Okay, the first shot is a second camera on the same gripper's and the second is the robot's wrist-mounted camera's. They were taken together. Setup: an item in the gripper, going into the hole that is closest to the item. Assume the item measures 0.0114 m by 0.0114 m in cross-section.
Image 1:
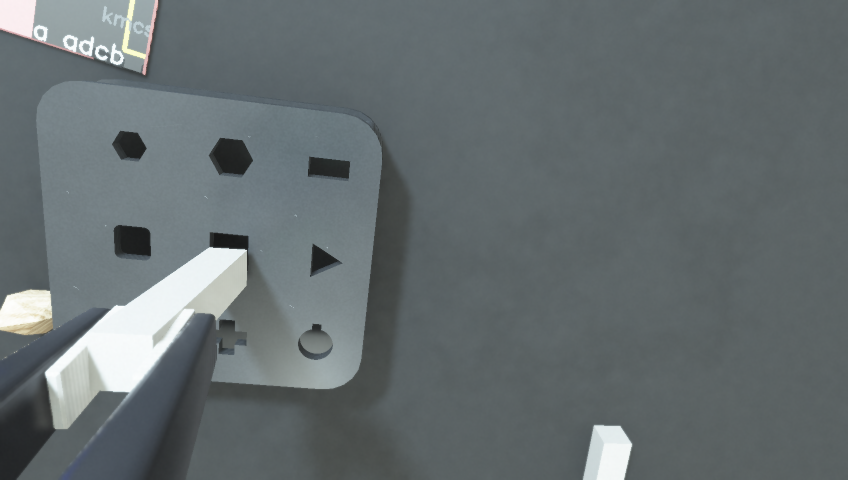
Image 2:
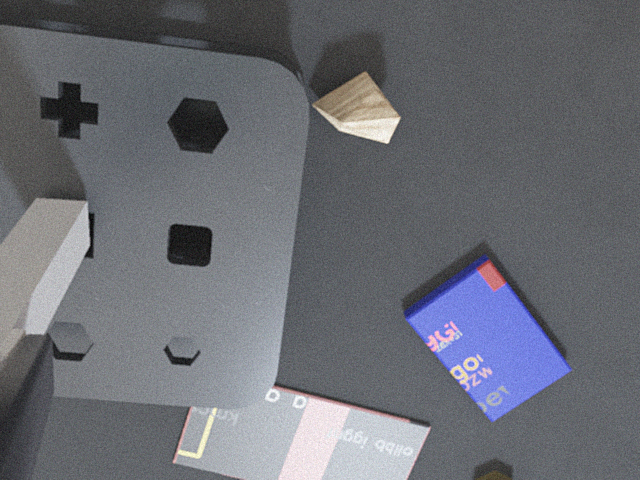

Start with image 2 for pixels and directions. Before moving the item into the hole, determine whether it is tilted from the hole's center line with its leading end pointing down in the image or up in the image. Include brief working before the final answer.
Leading end at x=63, y=222
30 mm back along its center line: x=22, y=287
If it were straight, that would be at x=19, y=274
The difference has a component of 14.1 px down in the image
At about 4.72 px/mm, that's 14.1 / 4.72 = 3.0 mm
Its tail end leans asin(3.0 / 30) = 6° that way, so its leading end points up in the image
=> Up
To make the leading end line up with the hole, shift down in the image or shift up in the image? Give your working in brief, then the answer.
Leading end at x=63, y=222, hole at x=68, y=233
Gap along the axis ≈ 2.5 mm
Pushed straight in, it lands at x=66, y=218
Its miss has a component of 15.2 px up in the image
Scale that way ≈ 3.96 px/mm
Offset = 15.2 / 3.96 = 3.8 mm
=> Down
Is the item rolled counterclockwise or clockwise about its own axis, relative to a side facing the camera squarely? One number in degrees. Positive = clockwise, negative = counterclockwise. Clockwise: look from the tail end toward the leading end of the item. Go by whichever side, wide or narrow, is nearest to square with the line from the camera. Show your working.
Across its leading end, its midline runs from x=38, y=220 to x=88, y=223
Square to the camera, that would run from x=40, y=209 to x=85, y=234
So it's rolled about 31° counterclockwise
=> -31
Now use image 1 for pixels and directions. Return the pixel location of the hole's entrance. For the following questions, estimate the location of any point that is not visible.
x=228, y=252
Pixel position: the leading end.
x=228, y=266
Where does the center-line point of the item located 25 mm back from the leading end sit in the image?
x=201, y=290
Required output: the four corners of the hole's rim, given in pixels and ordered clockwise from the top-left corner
x=209, y=232, x=248, y=236, x=247, y=271, x=209, y=267
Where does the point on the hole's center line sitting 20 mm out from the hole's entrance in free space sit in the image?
x=208, y=275
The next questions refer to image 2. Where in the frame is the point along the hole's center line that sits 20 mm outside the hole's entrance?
x=42, y=266
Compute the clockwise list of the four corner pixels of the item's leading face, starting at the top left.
x=36, y=198, x=87, y=201, x=89, y=245, x=40, y=242
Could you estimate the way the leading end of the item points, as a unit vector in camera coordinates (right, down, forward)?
[-0.06, -0.45, 0.89]
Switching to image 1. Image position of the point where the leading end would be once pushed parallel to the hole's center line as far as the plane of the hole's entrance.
x=230, y=263
